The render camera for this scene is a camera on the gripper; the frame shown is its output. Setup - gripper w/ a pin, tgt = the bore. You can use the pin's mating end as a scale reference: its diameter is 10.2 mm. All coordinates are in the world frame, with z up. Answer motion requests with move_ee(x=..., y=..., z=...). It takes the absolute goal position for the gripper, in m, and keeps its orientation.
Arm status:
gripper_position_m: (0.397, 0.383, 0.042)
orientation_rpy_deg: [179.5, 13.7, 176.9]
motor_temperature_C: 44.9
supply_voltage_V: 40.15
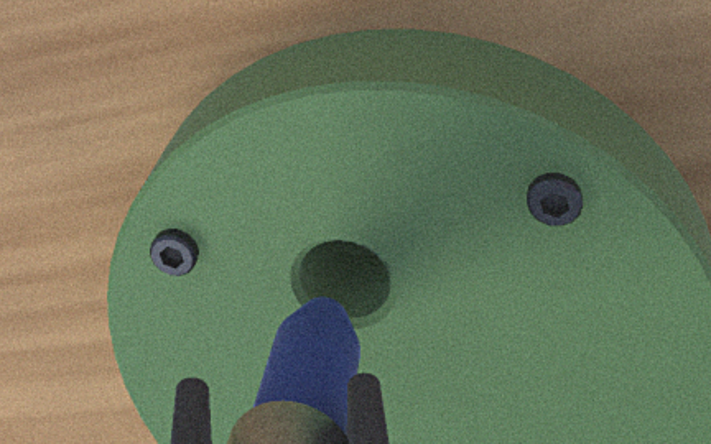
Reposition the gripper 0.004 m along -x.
move_ee(x=0.393, y=0.383, z=0.042)
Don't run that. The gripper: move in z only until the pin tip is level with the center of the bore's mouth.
move_ee(x=0.397, y=0.383, z=0.039)
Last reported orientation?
[179.5, 13.7, 176.9]
